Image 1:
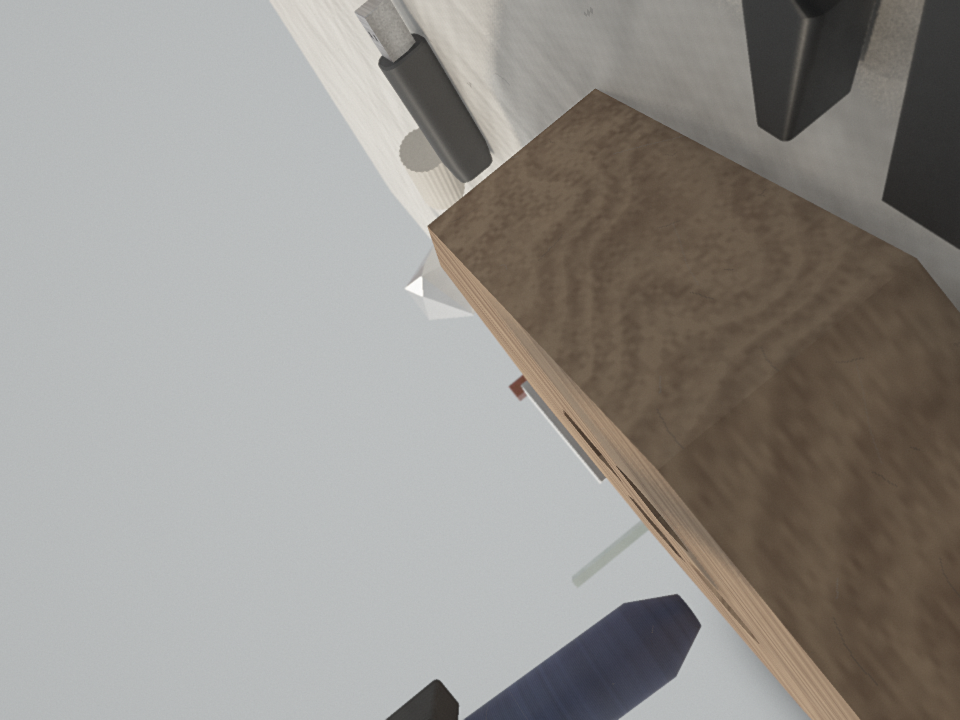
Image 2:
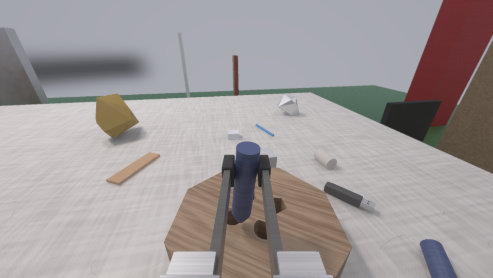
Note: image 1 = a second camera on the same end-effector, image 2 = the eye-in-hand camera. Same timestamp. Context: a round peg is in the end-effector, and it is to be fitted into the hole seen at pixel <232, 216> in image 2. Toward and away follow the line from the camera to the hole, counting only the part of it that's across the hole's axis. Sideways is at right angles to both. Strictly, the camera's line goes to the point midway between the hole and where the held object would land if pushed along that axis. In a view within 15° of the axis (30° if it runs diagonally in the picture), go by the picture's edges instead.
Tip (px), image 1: [688, 609]
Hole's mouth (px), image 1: [723, 601]
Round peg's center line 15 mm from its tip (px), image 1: [617, 662]
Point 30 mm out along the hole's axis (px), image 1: [595, 706]
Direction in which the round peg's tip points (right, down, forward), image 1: [0.82, -0.56, 0.07]
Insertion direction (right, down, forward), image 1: [0.77, -0.63, 0.00]
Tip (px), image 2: [240, 219]
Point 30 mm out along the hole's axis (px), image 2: [231, 186]
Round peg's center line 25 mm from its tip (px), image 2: [243, 195]
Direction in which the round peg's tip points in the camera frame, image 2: [-0.09, 0.86, 0.51]
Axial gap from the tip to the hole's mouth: 6 mm
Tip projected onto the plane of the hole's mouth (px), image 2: [240, 224]
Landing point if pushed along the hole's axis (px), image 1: [715, 588]

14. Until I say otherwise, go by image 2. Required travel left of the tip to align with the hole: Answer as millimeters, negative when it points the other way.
6

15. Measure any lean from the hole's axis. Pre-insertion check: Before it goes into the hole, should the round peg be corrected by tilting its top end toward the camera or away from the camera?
Its top end should be tilted 5° away from the camera.

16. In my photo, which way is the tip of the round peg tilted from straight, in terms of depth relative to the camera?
Away from the camera

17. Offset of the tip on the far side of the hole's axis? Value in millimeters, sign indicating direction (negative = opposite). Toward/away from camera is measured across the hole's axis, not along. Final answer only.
-8

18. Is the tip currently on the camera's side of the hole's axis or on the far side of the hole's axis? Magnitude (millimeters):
8 mm to the camera's side

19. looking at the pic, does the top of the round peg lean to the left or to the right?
right

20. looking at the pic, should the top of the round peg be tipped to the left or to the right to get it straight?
left

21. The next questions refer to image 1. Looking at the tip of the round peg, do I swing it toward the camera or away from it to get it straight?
Toward
